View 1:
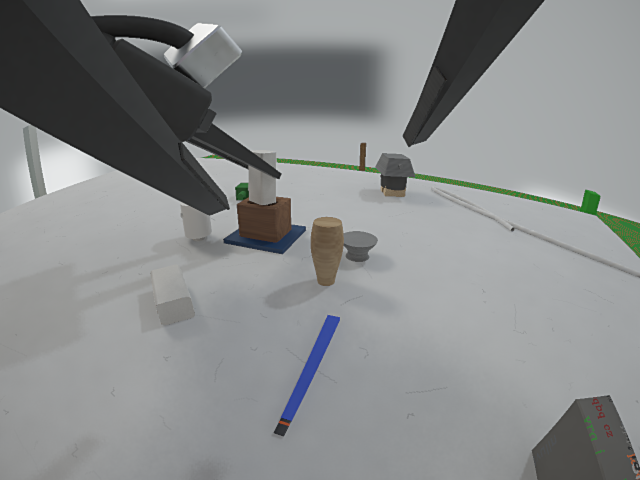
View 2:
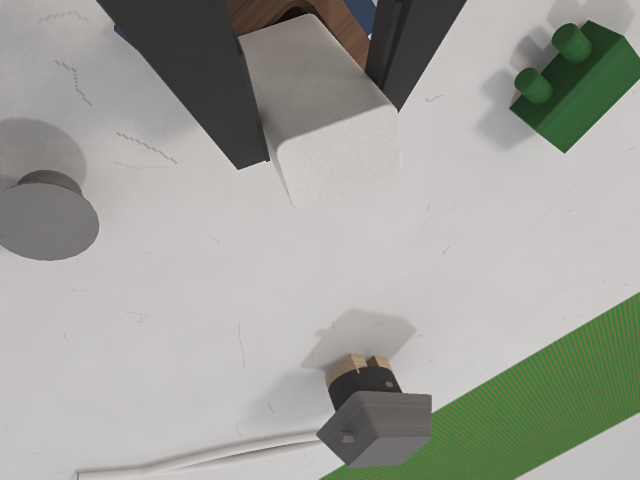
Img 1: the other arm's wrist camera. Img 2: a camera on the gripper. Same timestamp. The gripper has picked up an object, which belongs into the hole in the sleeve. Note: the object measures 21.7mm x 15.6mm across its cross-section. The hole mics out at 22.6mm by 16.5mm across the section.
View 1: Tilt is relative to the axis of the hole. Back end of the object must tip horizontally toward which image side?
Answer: Left

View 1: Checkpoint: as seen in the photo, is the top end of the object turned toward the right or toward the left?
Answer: right

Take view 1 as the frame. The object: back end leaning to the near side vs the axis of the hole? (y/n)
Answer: no

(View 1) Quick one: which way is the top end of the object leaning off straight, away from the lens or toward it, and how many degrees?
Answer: Away from the lens, 2°

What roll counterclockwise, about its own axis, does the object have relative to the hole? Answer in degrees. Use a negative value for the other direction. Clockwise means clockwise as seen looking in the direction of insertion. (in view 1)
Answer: -26

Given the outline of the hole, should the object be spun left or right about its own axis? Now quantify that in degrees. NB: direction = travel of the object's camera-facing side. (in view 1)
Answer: 26° right

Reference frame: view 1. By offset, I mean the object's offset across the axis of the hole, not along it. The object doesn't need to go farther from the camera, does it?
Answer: Yes, it does.

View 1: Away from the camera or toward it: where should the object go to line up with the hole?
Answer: Away from it
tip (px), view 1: (262, 201)
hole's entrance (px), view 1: (263, 201)
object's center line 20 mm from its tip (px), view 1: (262, 178)
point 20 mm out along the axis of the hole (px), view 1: (262, 178)
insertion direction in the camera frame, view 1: [-0.01, 0.91, 0.42]
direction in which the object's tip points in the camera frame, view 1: [-0.04, 0.92, 0.39]
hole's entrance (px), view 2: (285, 65)
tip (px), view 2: (279, 58)
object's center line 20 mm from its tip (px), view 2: (304, 99)
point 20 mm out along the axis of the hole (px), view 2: (310, 102)
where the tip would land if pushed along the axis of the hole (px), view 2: (278, 57)
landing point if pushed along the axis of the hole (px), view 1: (262, 202)
